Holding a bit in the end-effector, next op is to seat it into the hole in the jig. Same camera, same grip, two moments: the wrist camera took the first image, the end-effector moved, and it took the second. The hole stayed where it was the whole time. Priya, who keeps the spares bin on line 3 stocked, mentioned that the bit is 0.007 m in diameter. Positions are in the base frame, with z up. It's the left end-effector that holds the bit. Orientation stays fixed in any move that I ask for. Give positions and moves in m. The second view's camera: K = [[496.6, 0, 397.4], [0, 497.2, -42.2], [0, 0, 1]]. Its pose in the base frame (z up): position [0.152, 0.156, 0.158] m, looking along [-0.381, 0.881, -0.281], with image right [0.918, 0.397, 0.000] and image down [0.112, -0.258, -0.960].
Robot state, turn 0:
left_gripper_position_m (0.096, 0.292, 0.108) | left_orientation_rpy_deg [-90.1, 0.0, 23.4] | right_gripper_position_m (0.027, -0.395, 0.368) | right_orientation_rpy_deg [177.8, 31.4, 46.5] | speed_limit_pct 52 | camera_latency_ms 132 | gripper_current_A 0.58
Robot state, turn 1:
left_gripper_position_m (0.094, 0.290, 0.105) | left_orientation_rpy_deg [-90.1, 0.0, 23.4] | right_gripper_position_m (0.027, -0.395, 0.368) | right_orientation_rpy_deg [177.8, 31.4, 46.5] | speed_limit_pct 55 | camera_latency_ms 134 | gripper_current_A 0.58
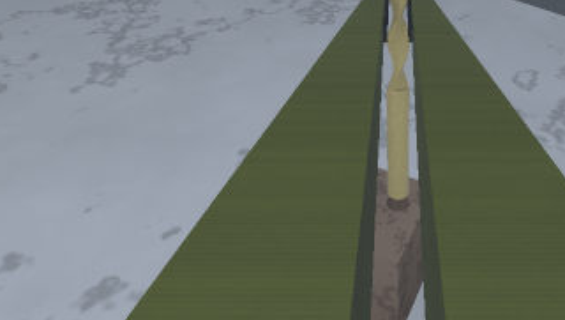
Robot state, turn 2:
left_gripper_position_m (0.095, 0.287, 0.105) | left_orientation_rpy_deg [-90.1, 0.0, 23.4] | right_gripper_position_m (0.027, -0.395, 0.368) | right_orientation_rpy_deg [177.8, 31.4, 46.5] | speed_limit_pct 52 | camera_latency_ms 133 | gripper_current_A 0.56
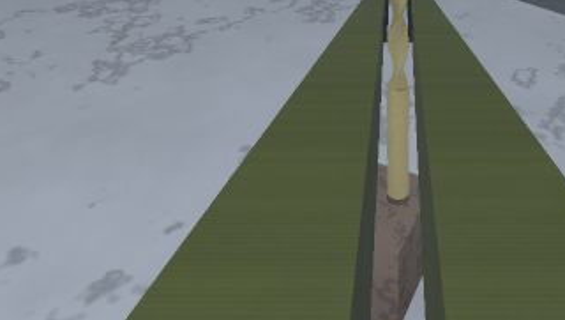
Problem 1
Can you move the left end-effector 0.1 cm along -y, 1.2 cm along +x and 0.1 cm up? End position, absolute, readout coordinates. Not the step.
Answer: (0.107, 0.286, 0.106)

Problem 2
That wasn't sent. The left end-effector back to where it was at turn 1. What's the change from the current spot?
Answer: (-0.001, 0.003, 0.000)
